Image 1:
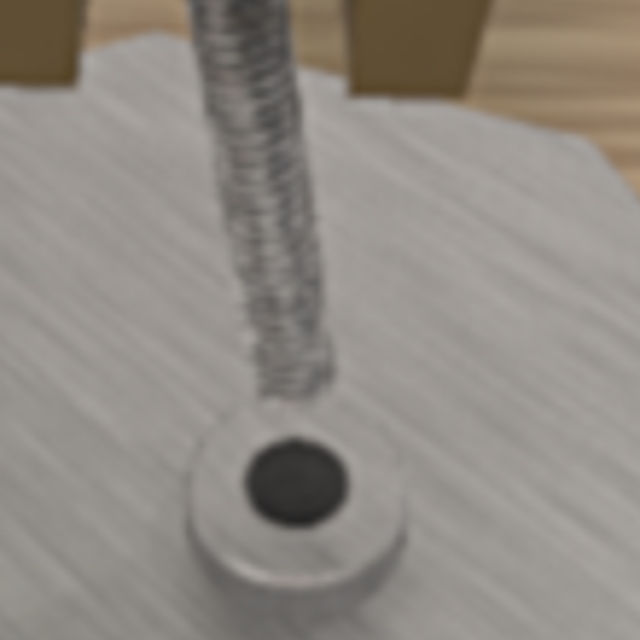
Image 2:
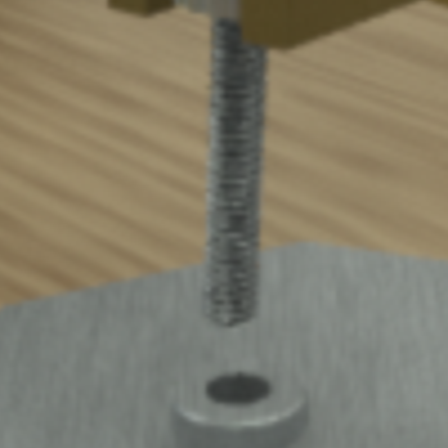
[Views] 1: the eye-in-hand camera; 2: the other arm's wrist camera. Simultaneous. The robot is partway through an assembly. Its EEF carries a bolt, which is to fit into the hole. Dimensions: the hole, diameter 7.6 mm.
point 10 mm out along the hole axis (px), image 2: (236,310)
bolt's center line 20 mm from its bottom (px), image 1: (260,158)
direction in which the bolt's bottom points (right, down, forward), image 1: [0.12, 0.82, 0.55]
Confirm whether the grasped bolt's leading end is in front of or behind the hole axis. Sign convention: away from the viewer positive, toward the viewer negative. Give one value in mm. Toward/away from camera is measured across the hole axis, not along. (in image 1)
1
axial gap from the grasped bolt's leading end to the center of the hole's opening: 10 mm
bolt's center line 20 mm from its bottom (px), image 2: (235,155)
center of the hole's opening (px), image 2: (238,389)
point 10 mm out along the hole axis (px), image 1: (296,389)
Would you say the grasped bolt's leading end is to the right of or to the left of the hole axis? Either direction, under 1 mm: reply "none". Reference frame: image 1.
none
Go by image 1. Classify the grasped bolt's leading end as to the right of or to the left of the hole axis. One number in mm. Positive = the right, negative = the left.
0
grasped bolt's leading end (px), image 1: (293,378)
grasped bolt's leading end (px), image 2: (230,317)
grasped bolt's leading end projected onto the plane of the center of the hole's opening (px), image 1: (293,467)
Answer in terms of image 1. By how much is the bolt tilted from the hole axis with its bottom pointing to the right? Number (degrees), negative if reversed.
6
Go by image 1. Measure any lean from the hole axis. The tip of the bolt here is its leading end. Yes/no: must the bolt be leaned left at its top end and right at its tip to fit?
no
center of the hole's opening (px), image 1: (296,482)
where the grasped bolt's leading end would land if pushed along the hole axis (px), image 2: (231,393)
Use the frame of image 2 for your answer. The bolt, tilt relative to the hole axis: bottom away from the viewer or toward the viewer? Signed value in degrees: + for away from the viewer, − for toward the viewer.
5
